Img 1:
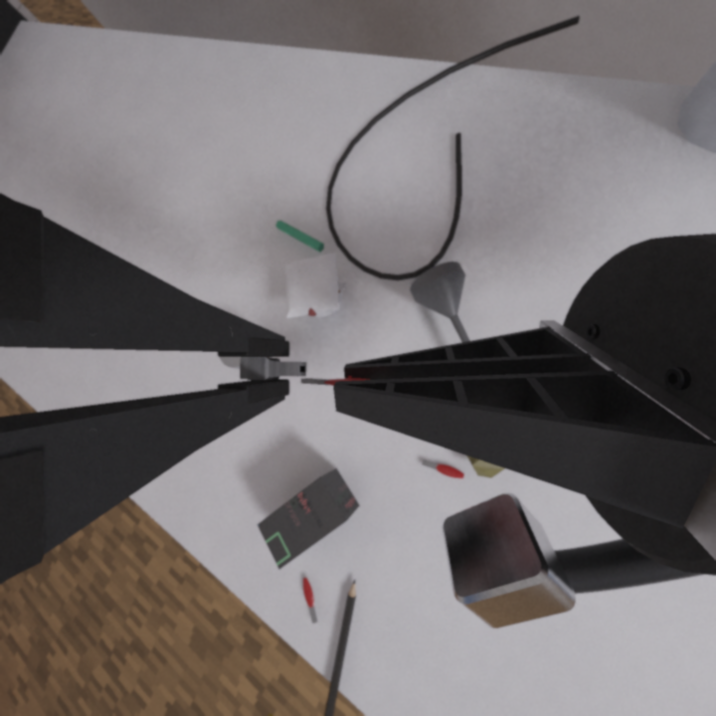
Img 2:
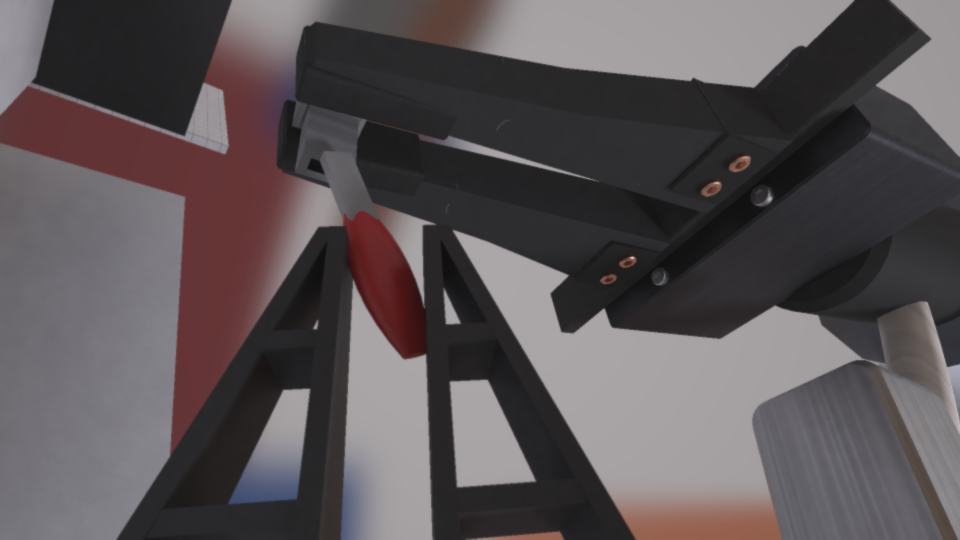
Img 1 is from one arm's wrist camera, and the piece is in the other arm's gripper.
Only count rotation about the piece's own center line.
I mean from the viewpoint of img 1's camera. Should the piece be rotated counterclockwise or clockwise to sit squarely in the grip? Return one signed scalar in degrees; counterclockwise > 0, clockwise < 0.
+26
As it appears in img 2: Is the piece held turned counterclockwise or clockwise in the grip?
Clockwise
